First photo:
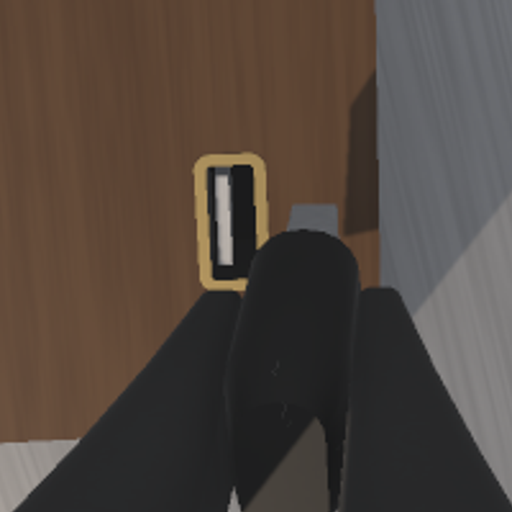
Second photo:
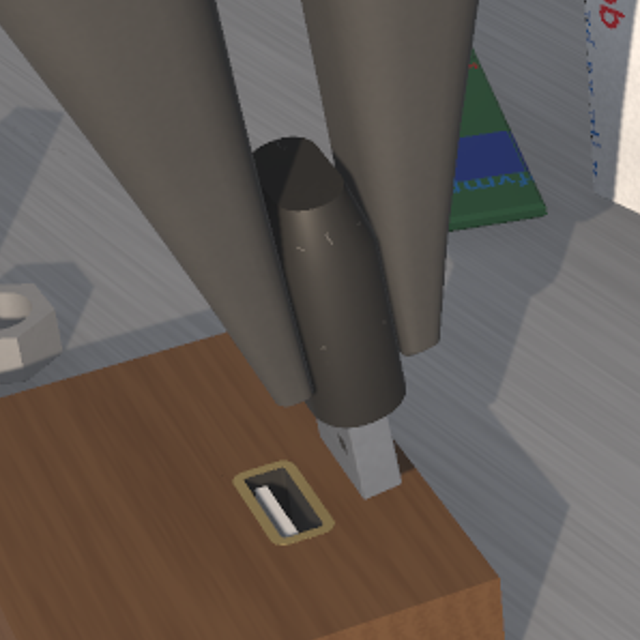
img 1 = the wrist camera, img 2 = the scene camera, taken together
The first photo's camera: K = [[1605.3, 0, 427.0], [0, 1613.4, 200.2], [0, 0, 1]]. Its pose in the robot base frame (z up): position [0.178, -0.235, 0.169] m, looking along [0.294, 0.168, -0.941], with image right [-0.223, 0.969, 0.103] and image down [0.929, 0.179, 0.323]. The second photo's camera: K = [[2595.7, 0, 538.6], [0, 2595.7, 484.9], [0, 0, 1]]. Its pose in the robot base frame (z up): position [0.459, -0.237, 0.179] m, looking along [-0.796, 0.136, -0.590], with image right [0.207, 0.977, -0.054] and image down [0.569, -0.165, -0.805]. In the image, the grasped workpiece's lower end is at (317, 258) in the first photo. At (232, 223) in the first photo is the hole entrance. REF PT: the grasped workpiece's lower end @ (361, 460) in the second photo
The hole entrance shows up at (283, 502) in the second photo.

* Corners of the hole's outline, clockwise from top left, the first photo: (205, 166), (253, 164), (258, 278), (211, 280)
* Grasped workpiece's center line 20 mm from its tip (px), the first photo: (301, 357)
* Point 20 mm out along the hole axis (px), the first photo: (229, 298)
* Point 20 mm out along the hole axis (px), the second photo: (261, 346)
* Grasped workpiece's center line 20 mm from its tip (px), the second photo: (328, 317)
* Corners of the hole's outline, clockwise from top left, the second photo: (242, 479), (283, 466), (324, 525), (282, 539)
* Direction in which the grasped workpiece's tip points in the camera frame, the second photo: [0.12, 0.72, 0.68]
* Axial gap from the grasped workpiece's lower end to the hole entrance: 4.2 mm
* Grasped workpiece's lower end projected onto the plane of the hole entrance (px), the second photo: (364, 491)
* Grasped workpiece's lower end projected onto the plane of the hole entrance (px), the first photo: (315, 243)

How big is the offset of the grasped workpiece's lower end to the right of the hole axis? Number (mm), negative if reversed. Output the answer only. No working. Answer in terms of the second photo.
+8.8

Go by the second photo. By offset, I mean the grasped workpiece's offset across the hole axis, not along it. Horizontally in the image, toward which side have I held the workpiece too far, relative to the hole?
The right.

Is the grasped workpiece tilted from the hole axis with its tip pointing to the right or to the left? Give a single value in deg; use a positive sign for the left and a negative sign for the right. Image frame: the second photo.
-4.7

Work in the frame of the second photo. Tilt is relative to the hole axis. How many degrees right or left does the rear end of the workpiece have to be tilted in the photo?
4.7° right.

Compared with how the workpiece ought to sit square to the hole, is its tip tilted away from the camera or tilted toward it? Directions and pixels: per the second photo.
Away from the camera
